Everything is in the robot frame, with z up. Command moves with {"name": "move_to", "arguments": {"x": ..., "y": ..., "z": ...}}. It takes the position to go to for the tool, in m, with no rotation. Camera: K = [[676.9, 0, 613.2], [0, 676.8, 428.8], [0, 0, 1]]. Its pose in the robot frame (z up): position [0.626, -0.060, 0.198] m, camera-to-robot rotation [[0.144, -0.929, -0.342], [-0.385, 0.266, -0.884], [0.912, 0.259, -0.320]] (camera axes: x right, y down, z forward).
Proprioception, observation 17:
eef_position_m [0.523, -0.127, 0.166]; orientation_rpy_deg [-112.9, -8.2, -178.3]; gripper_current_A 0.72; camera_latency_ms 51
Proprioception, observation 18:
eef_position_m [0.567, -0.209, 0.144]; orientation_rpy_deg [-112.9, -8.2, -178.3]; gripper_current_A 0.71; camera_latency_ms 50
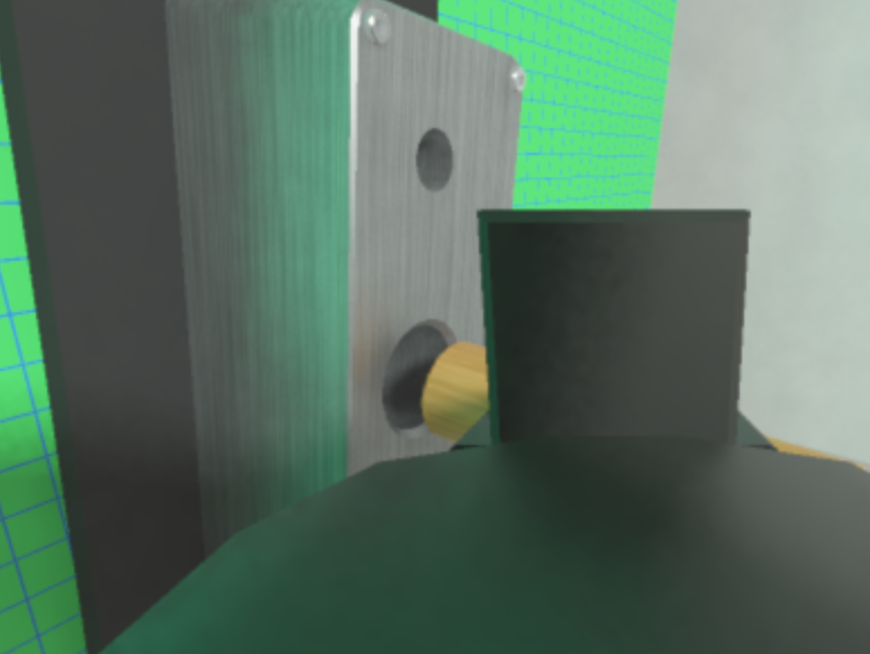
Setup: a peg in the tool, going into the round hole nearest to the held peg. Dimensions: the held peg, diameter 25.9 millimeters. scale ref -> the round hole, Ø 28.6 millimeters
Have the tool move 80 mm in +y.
{"name": "move_to", "arguments": {"x": 0.567, "y": -0.129, "z": 0.144}}
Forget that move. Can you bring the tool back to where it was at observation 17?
{"name": "move_to", "arguments": {"x": 0.523, "y": -0.127, "z": 0.166}}
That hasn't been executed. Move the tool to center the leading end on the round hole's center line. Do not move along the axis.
{"name": "move_to", "arguments": {"x": 0.567, "y": -0.210, "z": 0.144}}
